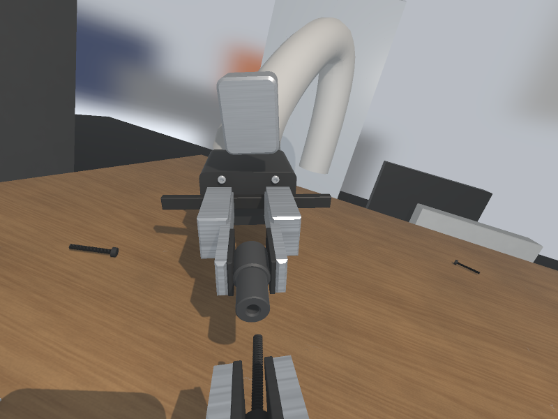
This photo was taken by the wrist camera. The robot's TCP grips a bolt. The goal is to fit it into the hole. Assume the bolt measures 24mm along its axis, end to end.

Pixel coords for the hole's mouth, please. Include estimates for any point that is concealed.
(252, 310)
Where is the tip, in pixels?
(257, 336)
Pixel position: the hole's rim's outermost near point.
(252, 305)
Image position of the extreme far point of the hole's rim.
(253, 315)
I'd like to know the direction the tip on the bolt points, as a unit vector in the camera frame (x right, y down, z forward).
[-0.06, -0.46, 0.89]
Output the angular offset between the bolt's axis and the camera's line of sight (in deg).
52.2°
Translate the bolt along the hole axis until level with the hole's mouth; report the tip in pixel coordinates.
(256, 307)
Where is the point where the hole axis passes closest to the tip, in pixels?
(253, 340)
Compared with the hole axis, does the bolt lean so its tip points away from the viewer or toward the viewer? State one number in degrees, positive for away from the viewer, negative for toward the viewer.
-1.6
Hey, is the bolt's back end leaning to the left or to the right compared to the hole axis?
Left
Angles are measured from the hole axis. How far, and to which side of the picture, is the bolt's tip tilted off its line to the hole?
2.9° to the right
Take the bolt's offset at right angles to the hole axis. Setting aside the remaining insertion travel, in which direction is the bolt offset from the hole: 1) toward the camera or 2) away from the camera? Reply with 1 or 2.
1
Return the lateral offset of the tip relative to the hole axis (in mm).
1.9 mm
